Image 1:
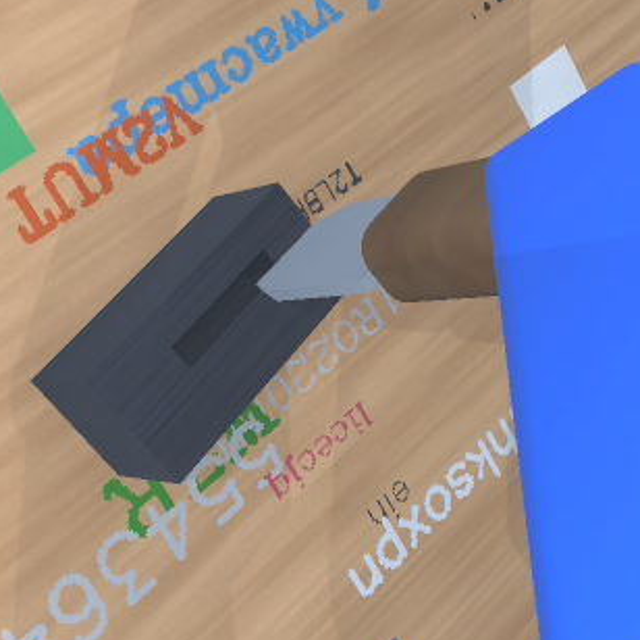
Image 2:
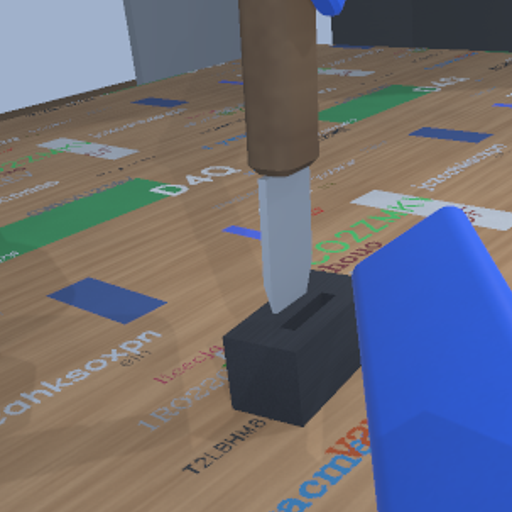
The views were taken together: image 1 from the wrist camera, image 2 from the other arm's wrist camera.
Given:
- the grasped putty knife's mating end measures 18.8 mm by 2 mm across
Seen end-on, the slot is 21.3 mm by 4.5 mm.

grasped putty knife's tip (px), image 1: [288, 254]
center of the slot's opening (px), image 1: [227, 307]
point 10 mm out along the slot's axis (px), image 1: [261, 304]
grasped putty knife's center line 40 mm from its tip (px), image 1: [442, 232]
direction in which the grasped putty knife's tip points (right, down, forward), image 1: [-0.56, 0.10, 0.82]
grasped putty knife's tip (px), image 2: [290, 302]
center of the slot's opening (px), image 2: [308, 310]
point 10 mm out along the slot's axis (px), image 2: [305, 274]
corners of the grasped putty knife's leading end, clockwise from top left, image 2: [272, 313], [302, 291], [306, 292], [276, 314]
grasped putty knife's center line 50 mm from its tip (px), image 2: [281, 90]
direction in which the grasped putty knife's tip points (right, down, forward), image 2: [0.02, 0.91, 0.42]
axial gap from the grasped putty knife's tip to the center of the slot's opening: 6.9 mm
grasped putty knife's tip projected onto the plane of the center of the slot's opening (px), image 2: [292, 328]
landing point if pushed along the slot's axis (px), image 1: [264, 258]

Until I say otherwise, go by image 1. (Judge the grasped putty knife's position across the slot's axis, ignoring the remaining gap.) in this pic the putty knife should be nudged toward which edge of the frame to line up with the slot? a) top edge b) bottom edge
b

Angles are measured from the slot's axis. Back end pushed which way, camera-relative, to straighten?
Away from the camera.

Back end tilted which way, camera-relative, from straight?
Toward the camera.

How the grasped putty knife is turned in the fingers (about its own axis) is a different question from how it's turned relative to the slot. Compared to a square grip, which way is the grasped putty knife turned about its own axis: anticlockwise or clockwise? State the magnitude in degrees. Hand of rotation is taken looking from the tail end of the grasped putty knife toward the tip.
0°

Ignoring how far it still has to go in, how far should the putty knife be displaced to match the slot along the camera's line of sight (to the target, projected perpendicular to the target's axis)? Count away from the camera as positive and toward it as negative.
-7.2 mm

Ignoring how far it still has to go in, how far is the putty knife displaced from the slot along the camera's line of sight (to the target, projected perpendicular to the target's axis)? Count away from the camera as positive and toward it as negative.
+7.2 mm

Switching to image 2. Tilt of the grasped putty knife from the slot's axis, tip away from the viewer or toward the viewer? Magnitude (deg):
toward, 1°

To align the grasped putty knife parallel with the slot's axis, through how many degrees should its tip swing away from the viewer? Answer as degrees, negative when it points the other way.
+1
